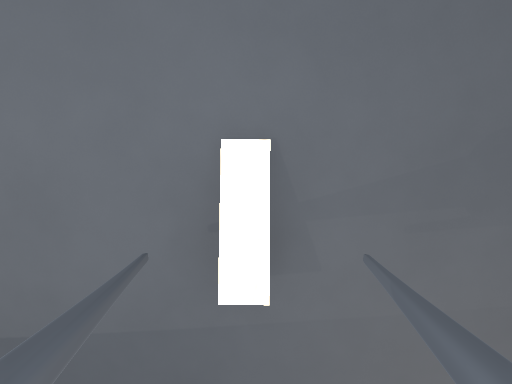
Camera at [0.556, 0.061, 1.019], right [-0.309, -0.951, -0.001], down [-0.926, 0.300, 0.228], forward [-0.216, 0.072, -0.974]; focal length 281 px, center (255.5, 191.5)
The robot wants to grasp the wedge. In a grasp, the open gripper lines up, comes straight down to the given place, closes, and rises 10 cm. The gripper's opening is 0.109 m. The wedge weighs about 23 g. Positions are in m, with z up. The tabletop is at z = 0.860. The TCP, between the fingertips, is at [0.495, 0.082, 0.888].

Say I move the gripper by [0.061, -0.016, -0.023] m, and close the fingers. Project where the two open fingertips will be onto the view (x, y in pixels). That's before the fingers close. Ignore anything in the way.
[146, 129] and [350, 130]

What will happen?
The fingers miss it, and close on air.

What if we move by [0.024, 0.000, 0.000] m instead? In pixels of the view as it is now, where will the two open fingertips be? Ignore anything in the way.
[128, 213] and [351, 214]
